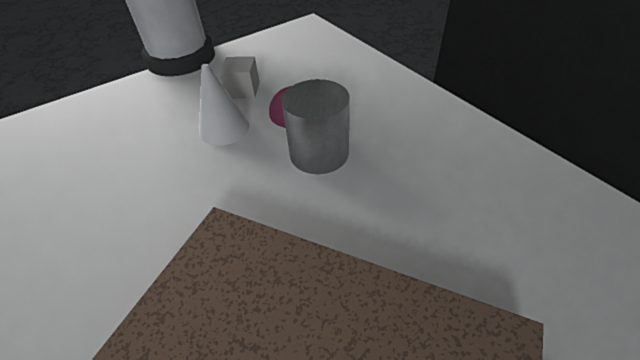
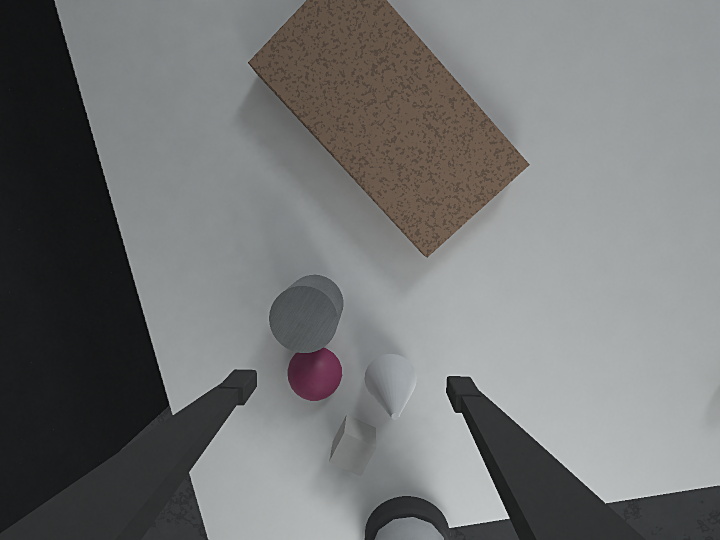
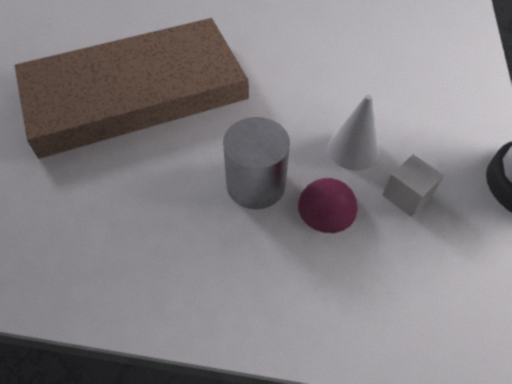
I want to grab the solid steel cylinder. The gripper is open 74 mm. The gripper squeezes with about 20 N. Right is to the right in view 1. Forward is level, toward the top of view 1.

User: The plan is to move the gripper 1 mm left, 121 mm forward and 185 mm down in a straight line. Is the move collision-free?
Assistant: Yes
